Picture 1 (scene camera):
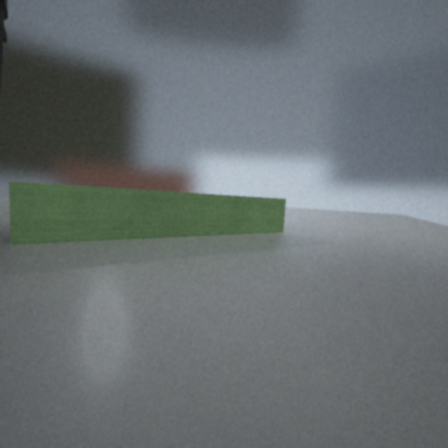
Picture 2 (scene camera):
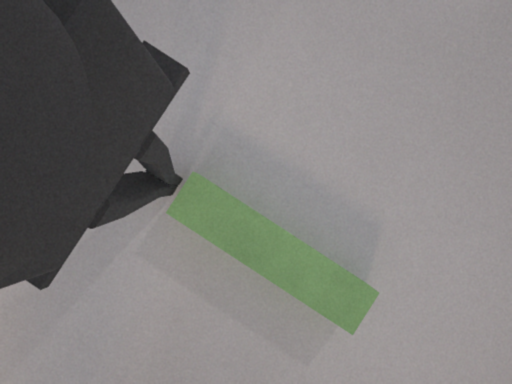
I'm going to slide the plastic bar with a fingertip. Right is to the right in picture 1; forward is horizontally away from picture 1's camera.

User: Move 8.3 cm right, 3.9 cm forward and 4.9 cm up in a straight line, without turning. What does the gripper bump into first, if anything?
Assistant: The plastic bar
